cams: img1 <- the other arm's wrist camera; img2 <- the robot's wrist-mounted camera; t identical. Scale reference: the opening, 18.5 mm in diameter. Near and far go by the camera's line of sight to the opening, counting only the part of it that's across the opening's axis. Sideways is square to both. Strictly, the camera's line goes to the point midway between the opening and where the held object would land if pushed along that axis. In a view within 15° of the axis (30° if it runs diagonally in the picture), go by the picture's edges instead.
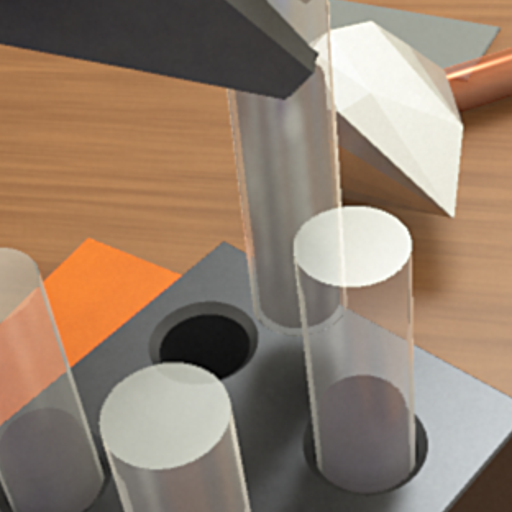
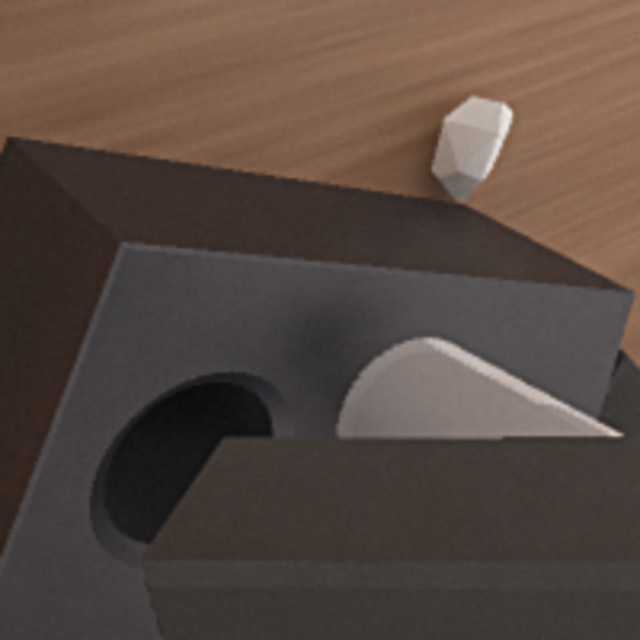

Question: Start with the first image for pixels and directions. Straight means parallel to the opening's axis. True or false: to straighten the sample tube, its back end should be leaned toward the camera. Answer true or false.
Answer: true

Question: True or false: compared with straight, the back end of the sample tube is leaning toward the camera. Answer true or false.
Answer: false

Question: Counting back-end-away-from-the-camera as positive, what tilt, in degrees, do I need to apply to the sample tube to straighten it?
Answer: -6 degrees

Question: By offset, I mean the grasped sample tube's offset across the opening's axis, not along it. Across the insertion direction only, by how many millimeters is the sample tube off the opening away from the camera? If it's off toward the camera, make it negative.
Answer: -6 mm

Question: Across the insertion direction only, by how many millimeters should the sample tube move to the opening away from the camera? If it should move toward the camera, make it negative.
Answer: +6 mm

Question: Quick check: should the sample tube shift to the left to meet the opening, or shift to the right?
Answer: It should shift to the left.

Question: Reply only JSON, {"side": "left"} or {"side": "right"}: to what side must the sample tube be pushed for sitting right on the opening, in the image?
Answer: {"side": "left"}

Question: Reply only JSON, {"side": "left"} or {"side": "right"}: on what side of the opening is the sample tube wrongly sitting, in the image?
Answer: {"side": "right"}
